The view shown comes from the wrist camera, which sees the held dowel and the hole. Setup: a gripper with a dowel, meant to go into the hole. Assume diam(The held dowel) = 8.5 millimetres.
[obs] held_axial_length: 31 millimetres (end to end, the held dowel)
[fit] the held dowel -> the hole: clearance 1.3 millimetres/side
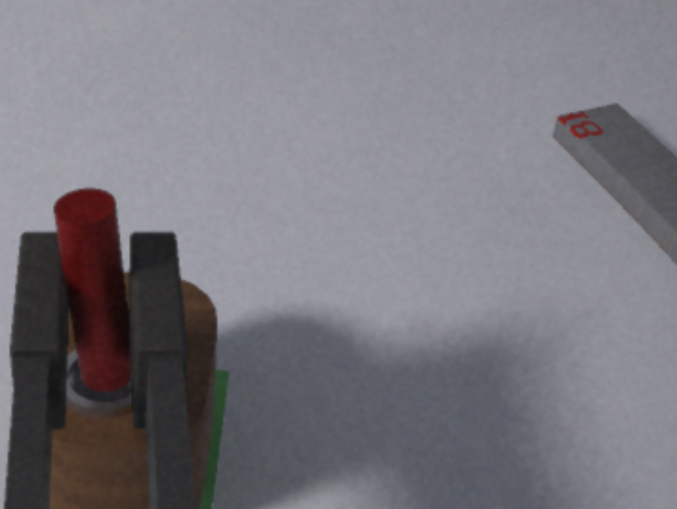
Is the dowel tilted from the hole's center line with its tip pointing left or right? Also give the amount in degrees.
3° right
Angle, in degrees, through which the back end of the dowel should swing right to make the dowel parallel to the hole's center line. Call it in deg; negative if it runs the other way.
+3
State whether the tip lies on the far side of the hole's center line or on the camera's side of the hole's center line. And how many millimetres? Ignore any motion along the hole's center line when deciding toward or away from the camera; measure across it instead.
4 mm to the camera's side
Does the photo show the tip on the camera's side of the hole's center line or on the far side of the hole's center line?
camera's side
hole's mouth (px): [106, 374]
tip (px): [107, 371]
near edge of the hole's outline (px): [108, 398]
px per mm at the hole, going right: 6.2
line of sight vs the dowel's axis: 46°
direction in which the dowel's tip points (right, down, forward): [0.10, 0.80, 0.60]
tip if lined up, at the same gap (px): [104, 352]
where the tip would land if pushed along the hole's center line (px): [109, 393]
